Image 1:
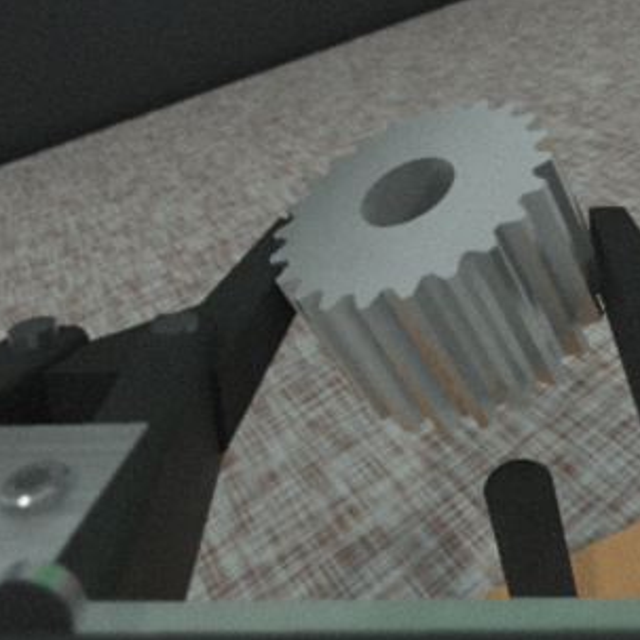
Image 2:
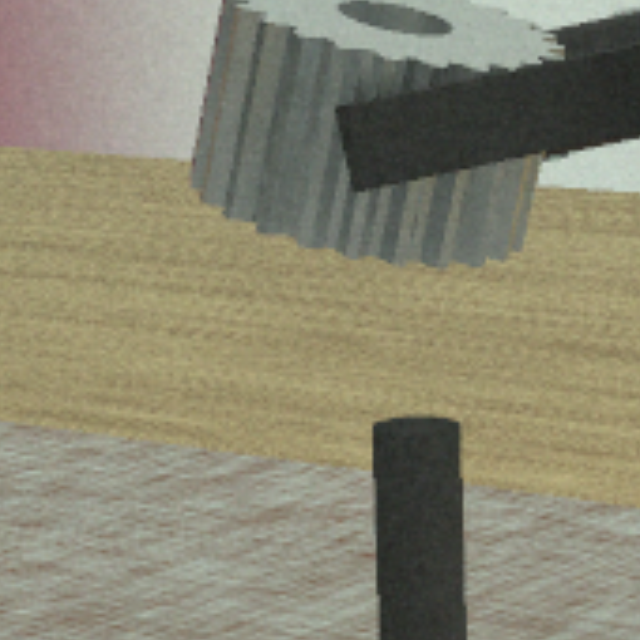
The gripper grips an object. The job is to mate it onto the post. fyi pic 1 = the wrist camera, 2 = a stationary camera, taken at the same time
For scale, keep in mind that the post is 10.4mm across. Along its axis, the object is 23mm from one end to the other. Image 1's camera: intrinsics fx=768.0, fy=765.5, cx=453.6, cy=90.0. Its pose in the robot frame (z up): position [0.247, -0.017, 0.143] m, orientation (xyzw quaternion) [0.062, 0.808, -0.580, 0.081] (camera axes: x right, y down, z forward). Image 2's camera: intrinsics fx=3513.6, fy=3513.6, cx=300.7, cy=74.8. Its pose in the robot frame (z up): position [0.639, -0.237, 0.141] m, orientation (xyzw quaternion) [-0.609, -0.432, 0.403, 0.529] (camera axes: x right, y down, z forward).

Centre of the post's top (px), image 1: [518, 486]
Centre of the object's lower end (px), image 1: [473, 309]
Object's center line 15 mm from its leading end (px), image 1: [432, 235]
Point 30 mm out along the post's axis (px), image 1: [478, 316]
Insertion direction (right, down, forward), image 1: [0.20, 0.93, 0.31]
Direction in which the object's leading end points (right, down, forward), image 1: [0.39, 0.81, 0.45]
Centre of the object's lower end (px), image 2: [357, 208]
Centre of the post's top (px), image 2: [416, 425]
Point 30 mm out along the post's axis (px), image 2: [408, 172]
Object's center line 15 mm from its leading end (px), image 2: [381, 85]
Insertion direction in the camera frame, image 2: [0.03, 0.99, 0.11]
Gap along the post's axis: 26.5 mm
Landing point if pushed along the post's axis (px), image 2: [364, 433]
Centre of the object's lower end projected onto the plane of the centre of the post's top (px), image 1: [507, 452]
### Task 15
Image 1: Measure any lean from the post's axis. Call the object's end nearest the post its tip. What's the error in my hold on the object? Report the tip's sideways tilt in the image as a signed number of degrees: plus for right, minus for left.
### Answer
12.2°
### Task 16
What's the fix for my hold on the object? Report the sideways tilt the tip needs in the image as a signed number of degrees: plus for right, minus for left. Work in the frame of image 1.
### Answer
-12.2°
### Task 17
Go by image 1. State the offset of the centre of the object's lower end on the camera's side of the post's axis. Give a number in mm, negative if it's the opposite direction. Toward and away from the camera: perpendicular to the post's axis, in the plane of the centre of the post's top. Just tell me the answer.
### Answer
-6.9
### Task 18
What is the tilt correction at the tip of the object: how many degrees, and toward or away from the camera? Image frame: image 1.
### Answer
8.5° toward the camera
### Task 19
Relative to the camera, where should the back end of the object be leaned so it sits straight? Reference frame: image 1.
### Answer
Away from the camera
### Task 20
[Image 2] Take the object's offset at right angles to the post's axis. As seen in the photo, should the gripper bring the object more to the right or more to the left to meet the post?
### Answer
It should bring it more to the right.
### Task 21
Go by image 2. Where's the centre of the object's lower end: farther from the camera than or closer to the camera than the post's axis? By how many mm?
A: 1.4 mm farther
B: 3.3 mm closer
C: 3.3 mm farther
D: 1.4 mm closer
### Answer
B
